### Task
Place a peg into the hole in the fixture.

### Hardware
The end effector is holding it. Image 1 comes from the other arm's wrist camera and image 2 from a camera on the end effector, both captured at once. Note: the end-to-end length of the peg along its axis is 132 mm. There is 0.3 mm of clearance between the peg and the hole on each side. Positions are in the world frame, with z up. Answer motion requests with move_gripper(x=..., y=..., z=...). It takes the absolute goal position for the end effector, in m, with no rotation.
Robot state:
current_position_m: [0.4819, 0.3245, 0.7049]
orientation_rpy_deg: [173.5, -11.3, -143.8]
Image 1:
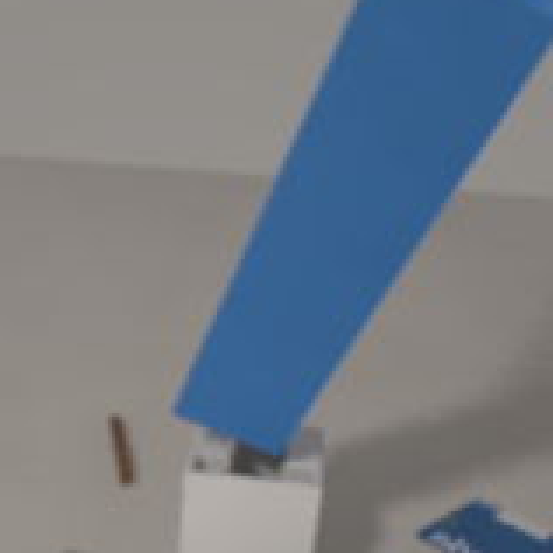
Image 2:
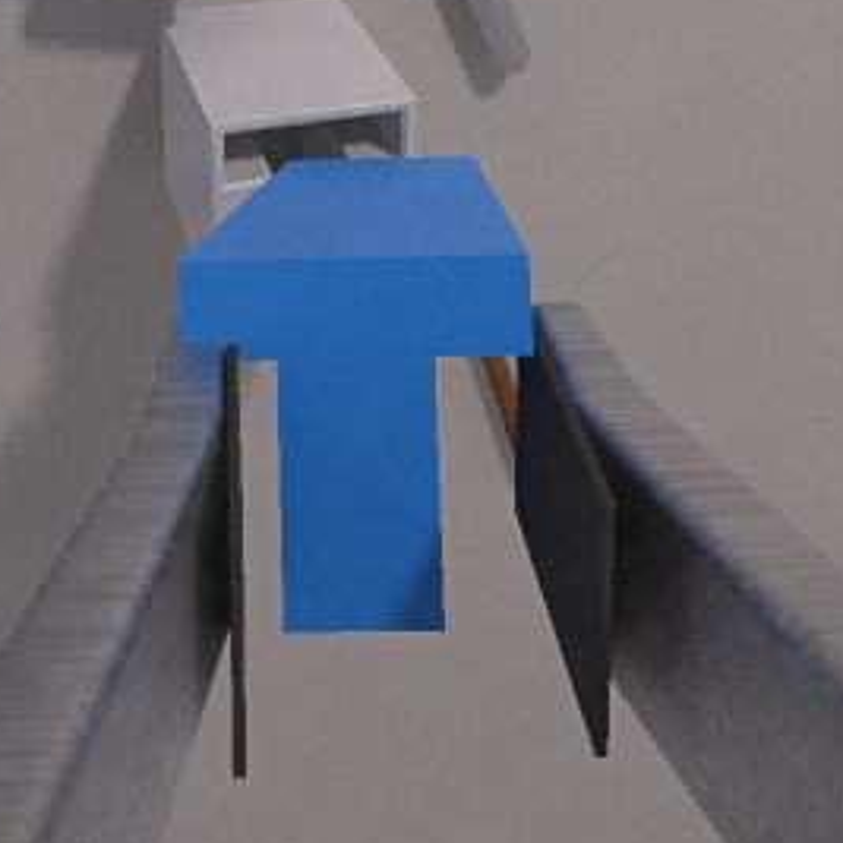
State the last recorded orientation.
[173.5, -11.3, -143.8]
